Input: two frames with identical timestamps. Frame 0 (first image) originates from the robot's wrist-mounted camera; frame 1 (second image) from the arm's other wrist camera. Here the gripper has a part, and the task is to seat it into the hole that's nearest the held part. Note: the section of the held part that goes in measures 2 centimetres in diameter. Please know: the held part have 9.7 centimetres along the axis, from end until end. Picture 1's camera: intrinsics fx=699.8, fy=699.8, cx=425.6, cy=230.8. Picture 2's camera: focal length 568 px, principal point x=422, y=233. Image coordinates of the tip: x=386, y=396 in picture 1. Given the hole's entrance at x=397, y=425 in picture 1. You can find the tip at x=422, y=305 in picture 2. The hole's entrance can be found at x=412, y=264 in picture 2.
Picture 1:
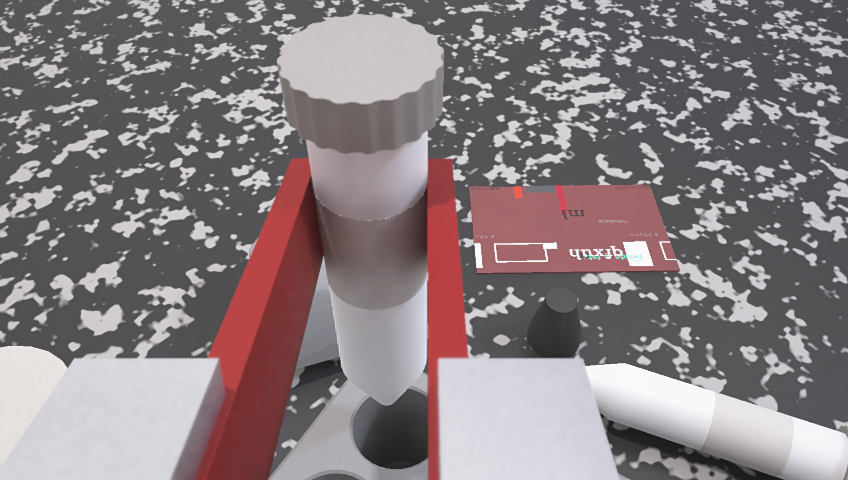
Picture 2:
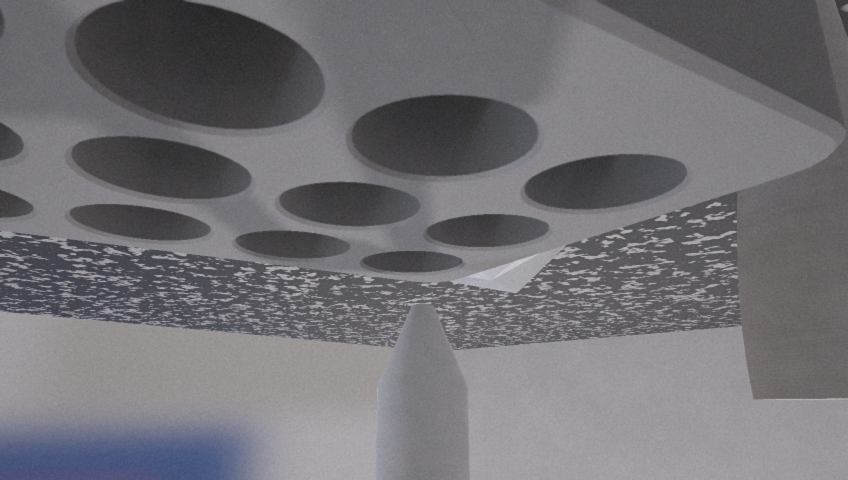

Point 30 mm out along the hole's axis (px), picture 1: x=393, y=358
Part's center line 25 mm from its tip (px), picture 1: x=382, y=337
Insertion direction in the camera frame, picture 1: [0.00, 0.70, 0.72]
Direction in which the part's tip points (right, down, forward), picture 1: [0.00, 0.70, 0.72]
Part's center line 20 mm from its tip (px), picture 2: x=422, y=396
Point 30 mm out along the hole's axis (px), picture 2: x=411, y=400
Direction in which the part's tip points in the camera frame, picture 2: [0.00, -0.96, 0.29]
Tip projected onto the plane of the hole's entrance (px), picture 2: x=422, y=267
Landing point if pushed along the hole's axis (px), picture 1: x=388, y=415

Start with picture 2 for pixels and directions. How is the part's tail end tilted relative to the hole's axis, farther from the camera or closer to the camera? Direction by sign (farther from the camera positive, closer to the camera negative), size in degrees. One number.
0

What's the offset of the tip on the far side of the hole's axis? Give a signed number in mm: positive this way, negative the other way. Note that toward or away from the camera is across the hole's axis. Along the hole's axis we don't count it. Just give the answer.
3

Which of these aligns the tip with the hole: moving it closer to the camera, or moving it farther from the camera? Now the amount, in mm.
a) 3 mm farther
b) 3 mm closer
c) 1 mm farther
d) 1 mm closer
b

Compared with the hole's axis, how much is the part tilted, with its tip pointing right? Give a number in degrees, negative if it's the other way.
0
